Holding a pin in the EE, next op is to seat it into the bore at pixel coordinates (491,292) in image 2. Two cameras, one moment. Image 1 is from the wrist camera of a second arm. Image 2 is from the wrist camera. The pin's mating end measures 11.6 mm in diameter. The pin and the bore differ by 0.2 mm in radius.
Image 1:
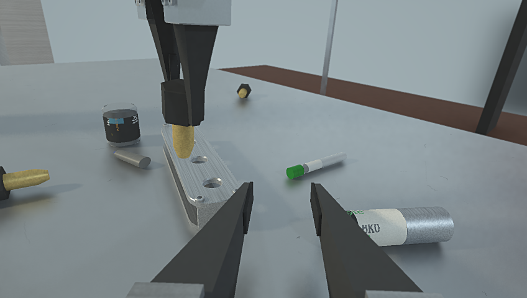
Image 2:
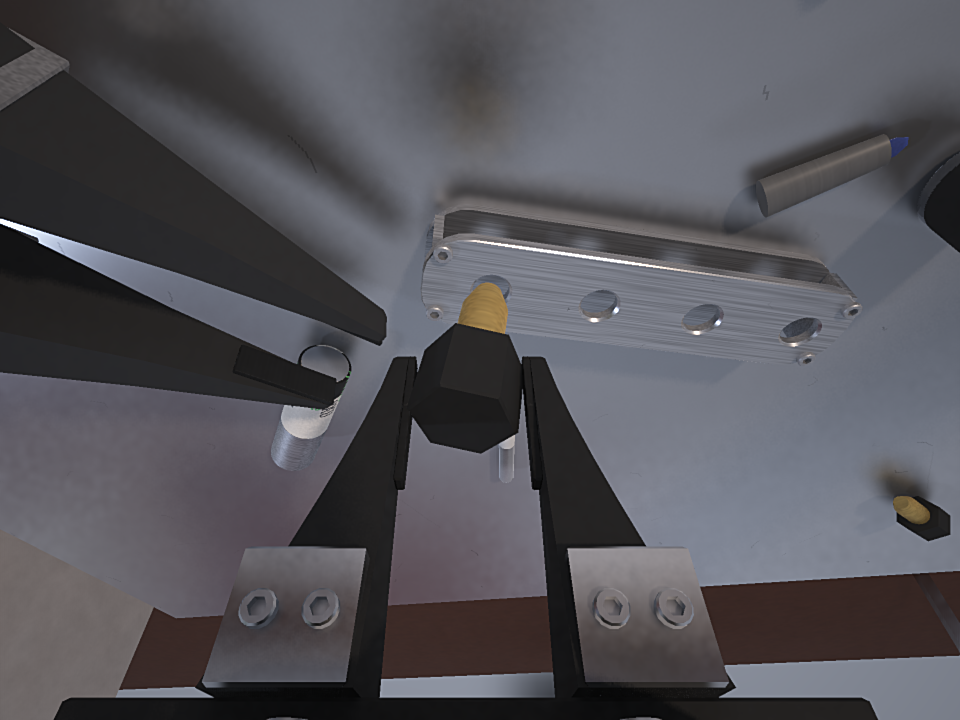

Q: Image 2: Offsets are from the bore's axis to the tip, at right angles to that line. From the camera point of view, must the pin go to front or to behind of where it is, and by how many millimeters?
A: To behind, 18.4 mm
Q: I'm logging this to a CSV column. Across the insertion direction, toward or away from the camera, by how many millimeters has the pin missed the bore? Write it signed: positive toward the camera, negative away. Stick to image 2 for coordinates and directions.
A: 18.4
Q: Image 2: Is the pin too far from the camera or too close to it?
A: Too close to the camera, by 18.4 mm.
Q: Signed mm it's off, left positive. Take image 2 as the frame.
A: 0.8 mm
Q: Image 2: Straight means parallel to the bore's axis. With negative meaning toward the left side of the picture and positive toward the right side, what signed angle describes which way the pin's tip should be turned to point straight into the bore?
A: -8.3°
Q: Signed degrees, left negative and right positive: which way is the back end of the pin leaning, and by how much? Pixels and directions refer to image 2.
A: -8.3°
